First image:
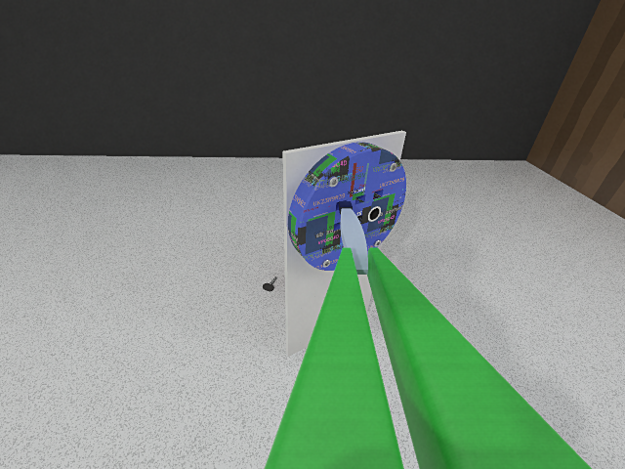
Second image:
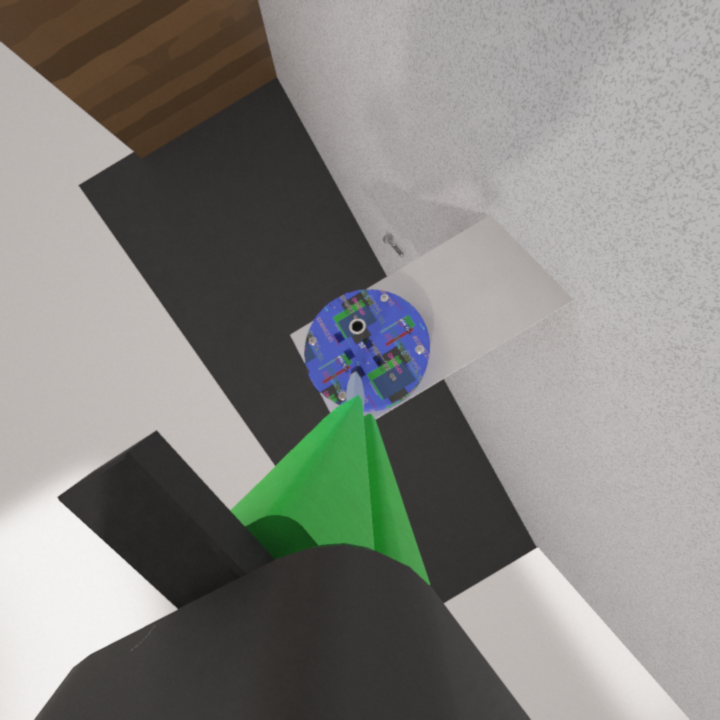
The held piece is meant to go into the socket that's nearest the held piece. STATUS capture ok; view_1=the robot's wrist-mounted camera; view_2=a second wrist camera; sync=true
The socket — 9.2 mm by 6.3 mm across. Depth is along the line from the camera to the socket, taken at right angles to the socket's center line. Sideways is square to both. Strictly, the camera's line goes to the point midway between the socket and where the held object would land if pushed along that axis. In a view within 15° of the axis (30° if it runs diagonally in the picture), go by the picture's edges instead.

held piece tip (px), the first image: x=344, y=204
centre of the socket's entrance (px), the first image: x=341, y=205
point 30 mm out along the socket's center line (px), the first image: x=369, y=226
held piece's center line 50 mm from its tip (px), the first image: x=353, y=238
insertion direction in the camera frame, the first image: [-0.53, -0.51, 0.68]
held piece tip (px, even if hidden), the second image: x=357, y=371
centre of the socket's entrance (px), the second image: x=359, y=371
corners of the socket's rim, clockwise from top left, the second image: x=353, y=369, x=360, y=364, x=366, y=374, x=359, y=378
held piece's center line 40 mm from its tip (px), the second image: x=355, y=390
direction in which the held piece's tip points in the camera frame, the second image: [0.01, -0.27, 0.96]
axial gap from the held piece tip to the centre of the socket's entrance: 2.6 mm
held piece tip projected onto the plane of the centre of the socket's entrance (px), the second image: x=357, y=371
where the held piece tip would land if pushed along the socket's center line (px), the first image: x=342, y=203
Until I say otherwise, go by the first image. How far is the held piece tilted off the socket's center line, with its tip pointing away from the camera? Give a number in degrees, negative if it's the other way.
30.7
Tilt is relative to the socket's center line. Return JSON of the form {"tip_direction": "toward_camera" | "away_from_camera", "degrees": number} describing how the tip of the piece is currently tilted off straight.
{"tip_direction": "away_from_camera", "degrees": 30.7}
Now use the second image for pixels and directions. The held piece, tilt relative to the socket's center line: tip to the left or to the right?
left
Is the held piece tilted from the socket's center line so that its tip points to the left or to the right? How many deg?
left, 7.8°
